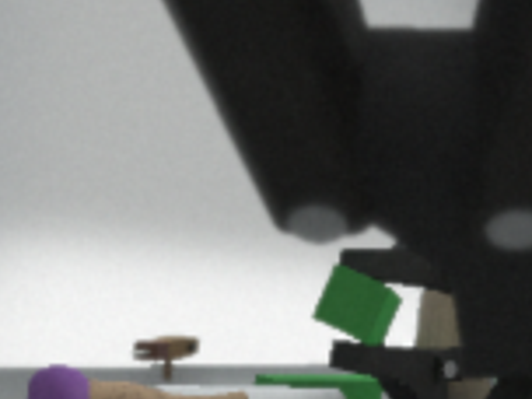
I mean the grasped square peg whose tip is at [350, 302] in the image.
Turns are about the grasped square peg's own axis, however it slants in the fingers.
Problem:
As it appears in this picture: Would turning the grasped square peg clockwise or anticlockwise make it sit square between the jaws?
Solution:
Anticlockwise

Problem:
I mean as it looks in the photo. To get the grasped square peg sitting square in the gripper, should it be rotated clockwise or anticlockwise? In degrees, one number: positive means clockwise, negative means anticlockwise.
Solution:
-18
